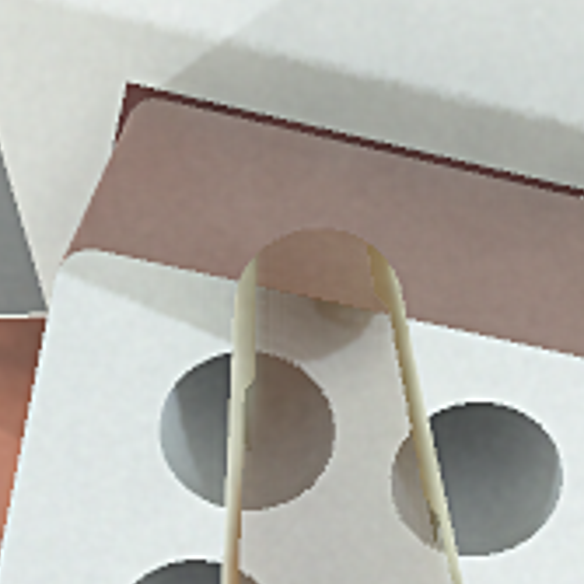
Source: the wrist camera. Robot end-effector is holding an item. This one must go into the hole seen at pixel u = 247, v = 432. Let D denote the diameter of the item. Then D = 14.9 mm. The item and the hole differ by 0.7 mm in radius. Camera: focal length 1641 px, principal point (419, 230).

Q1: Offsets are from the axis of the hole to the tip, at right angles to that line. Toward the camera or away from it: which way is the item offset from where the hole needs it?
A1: Toward

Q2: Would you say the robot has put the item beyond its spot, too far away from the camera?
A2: No

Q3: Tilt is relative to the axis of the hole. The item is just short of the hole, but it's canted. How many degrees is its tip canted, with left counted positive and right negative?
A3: +2°

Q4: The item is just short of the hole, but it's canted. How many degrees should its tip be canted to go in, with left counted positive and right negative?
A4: -2°

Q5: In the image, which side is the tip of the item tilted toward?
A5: Left

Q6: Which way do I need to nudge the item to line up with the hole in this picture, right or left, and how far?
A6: Left, 5.5 mm
